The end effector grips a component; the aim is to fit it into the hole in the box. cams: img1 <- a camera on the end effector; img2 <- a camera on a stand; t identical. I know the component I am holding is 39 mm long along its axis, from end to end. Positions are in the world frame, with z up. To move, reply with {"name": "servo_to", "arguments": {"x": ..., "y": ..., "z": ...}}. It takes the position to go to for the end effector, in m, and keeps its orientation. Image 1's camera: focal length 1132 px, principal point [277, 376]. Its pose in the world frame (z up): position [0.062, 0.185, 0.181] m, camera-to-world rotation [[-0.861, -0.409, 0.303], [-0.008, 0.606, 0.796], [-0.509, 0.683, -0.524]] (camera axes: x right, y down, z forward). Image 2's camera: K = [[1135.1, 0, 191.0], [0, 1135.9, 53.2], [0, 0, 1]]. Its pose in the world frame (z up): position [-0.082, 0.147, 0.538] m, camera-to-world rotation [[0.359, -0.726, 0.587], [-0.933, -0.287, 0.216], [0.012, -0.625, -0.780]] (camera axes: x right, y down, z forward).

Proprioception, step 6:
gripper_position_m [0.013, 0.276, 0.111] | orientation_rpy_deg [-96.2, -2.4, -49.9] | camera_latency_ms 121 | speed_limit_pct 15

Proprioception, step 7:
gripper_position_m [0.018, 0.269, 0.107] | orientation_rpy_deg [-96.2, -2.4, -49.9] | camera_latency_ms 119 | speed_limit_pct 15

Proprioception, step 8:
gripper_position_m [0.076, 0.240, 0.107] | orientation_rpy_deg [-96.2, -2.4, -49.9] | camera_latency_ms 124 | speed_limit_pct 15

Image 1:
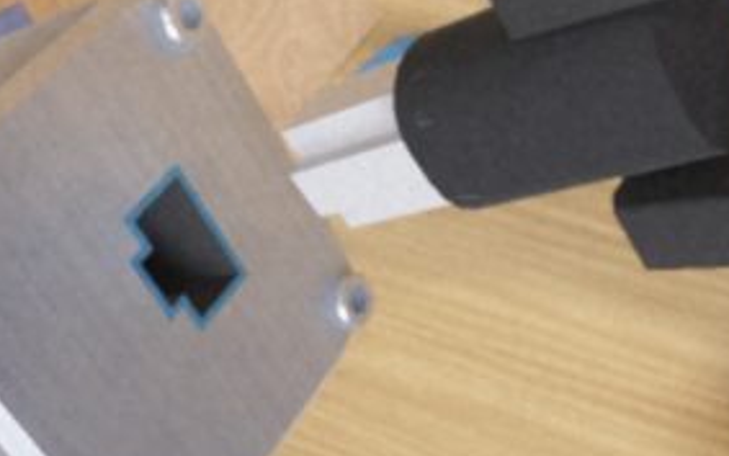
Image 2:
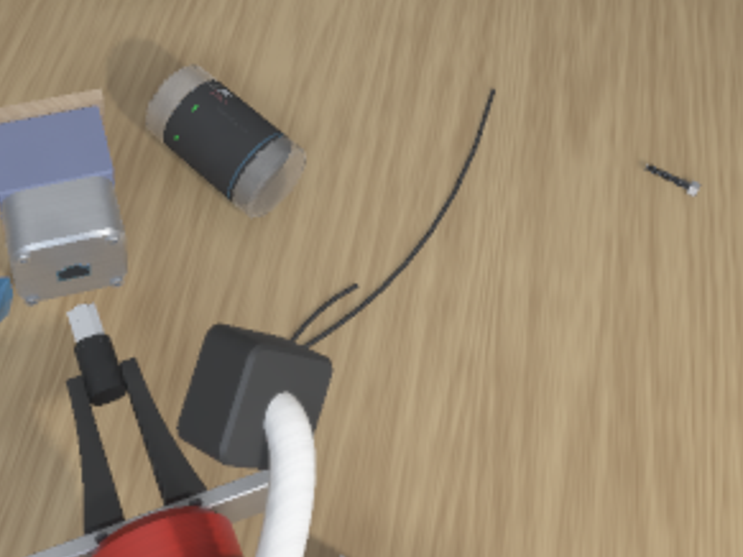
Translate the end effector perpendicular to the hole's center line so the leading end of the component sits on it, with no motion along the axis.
{"name": "servo_to", "arguments": {"x": 0.076, "y": 0.240, "z": 0.119}}
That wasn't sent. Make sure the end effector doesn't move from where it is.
{"name": "servo_to", "arguments": {"x": 0.076, "y": 0.240, "z": 0.107}}
